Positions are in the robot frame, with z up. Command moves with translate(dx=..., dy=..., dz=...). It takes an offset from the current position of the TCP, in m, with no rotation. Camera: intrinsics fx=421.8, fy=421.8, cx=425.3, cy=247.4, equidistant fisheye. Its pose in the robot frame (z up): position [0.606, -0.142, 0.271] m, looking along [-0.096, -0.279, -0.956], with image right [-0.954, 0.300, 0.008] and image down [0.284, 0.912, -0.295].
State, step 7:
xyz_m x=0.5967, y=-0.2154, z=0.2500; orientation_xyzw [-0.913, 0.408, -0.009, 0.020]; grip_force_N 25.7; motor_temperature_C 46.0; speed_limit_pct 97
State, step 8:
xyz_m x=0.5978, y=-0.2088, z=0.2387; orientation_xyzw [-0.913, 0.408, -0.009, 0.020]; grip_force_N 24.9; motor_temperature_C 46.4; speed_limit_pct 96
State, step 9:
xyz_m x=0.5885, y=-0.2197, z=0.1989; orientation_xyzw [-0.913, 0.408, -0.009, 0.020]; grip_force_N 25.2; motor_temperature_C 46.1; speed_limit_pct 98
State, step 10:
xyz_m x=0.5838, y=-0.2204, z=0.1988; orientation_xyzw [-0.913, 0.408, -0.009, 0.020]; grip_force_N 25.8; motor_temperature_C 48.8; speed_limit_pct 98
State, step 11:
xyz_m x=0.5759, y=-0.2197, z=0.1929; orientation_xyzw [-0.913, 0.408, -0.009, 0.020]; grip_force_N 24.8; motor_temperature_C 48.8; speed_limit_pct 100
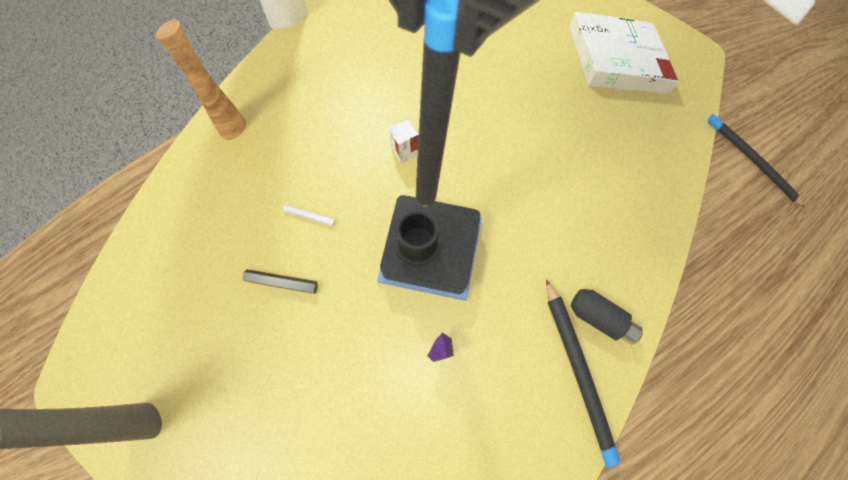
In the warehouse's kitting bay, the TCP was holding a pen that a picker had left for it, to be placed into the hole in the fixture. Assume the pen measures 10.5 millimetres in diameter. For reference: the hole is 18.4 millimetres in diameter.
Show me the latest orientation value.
[-0.913, 0.408, -0.009, 0.020]

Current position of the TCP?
x=0.5759, y=-0.2197, z=0.1929

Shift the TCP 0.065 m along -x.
translate(dx=-0.0650, dy=0.0000, dz=0.0000)

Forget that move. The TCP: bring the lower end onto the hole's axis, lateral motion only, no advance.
translate(dx=0.0058, dy=0.0050, dz=0.0000)
